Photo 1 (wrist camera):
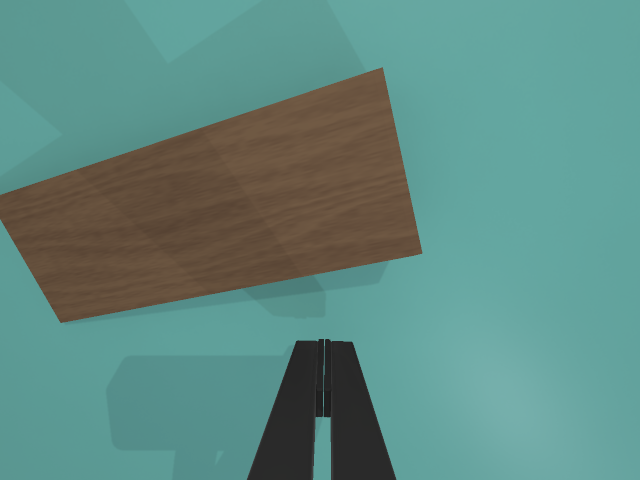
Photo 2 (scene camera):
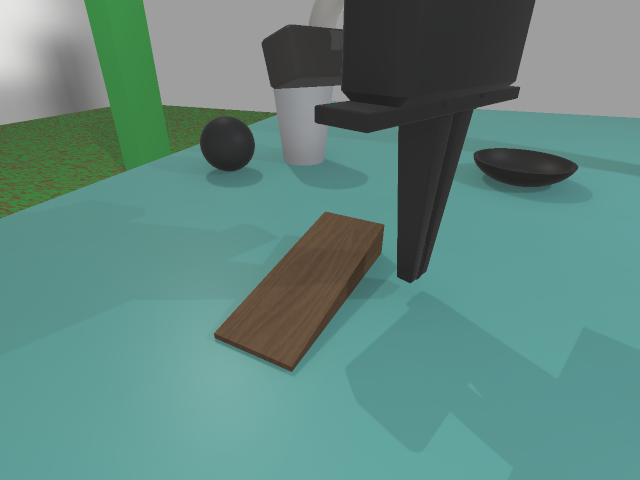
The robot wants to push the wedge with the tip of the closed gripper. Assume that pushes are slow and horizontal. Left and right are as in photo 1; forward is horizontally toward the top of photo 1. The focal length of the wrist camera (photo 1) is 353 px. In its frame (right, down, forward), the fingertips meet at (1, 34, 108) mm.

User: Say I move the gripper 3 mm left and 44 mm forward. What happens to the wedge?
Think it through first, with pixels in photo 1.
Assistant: The push goes from (324, 350) to (312, 209).
In photo 1, it goes mostly up.
The center of mass is at (240, 205).
The push's line passes right of the center of mass.
Pushing up, right of the center of mass, turns it counterclockwise.
Answer: It slides, and turns counterclockwise by about 15° (seen from above).
